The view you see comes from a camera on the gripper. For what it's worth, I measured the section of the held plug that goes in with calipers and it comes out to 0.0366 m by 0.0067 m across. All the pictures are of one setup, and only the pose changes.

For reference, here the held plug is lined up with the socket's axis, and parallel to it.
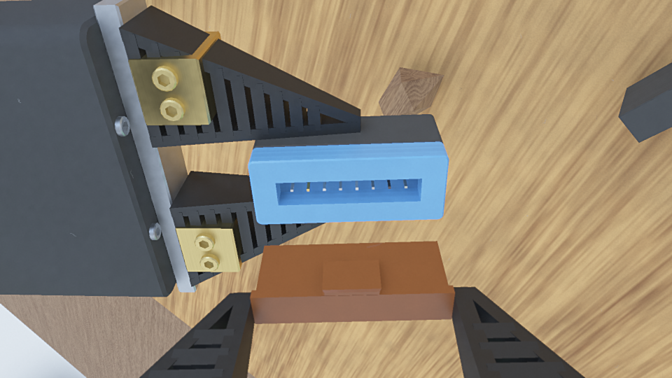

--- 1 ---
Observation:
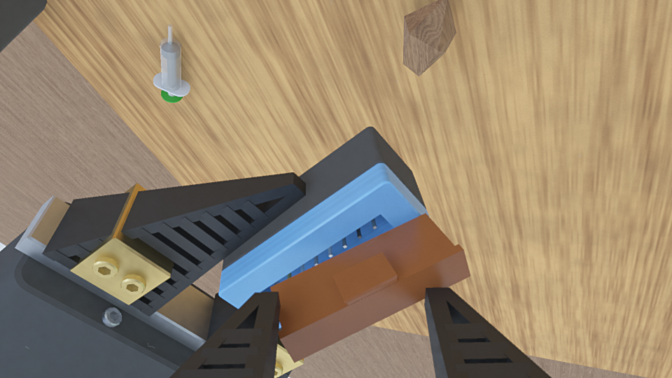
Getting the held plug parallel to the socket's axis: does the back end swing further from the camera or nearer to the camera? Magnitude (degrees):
7 degrees further
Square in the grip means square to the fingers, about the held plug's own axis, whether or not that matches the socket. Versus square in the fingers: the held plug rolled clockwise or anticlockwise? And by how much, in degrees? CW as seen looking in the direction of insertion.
17 degrees anticlockwise
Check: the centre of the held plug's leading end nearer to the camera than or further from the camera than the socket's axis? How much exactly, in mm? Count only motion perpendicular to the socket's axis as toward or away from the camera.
4.8 mm nearer
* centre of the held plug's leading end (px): (353, 260)

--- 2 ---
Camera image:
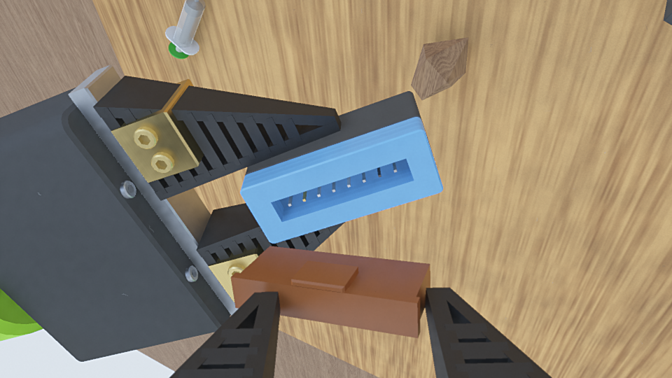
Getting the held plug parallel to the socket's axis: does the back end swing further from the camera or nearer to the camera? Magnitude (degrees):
14 degrees further
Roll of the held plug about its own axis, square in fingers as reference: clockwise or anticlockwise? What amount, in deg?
2 degrees anticlockwise
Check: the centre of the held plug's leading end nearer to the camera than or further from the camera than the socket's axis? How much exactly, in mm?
2.4 mm further
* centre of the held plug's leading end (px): (346, 267)

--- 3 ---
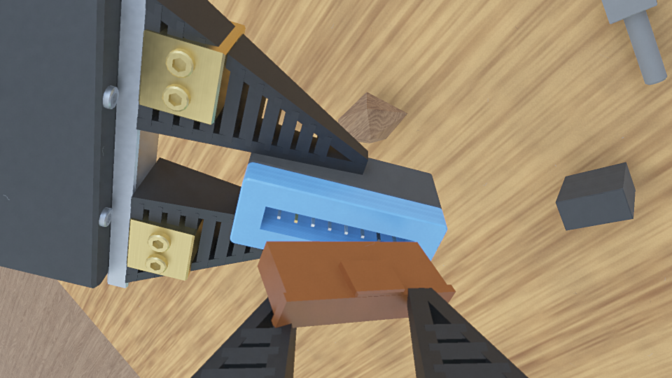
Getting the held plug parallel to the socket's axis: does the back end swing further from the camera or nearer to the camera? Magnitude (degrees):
7 degrees nearer
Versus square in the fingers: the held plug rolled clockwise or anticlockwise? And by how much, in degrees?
24 degrees clockwise
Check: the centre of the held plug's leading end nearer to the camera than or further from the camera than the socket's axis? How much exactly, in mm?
5.8 mm nearer
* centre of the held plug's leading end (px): (342, 252)

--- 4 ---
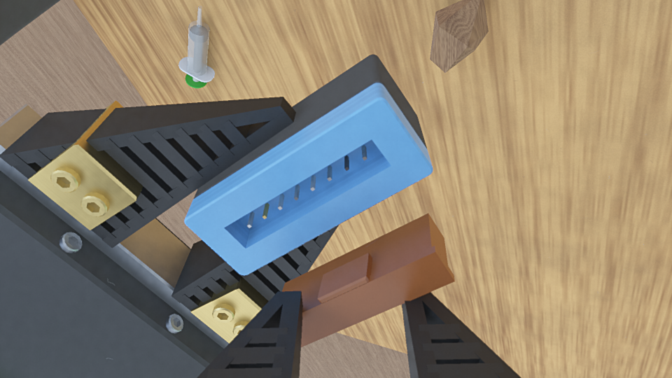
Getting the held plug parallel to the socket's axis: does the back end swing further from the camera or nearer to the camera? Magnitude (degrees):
8 degrees further
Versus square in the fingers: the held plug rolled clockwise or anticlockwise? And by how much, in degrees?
31 degrees anticlockwise
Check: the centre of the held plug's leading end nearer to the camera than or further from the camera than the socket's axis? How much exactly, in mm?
15.6 mm further
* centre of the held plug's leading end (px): (360, 260)

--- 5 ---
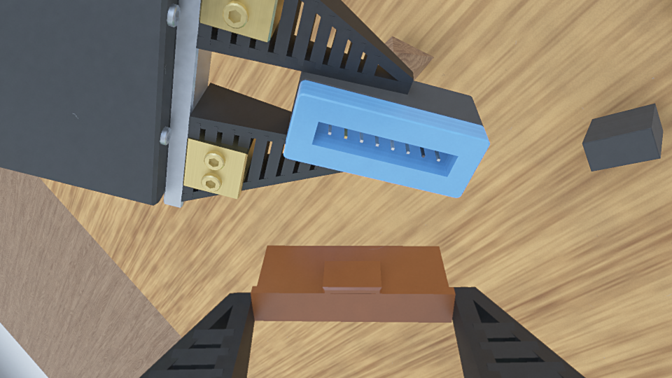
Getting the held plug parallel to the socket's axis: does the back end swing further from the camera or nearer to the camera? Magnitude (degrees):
9 degrees further
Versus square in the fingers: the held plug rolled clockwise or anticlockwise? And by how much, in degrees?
1 degree clockwise
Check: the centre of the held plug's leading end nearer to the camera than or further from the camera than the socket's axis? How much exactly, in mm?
6.8 mm further
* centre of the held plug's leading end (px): (352, 257)

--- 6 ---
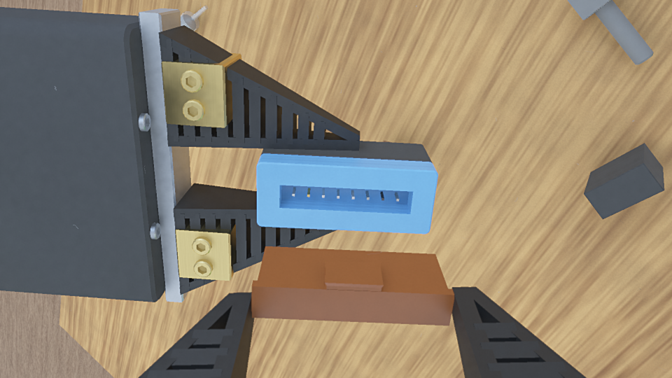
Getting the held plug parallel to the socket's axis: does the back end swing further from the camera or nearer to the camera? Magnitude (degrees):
0 degrees
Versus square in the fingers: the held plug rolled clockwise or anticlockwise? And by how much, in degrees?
5 degrees clockwise
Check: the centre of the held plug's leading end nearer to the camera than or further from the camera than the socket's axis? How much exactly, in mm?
0.1 mm further
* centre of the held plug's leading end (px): (349, 262)

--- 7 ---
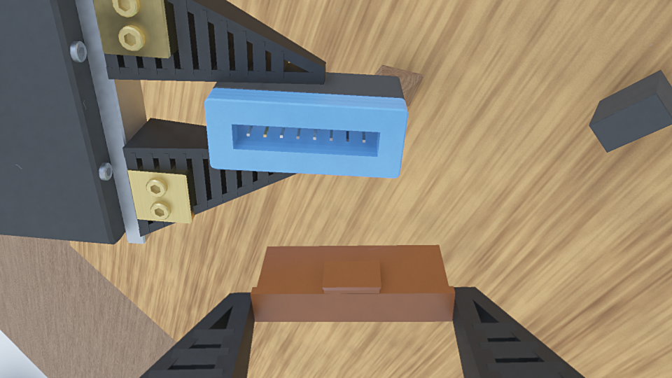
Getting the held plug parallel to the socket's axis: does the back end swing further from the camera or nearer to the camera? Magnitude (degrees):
2 degrees further
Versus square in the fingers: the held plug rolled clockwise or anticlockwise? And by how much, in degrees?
0 degrees
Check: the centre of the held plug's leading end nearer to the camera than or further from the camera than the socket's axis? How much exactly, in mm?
12.8 mm further
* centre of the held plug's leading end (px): (352, 257)
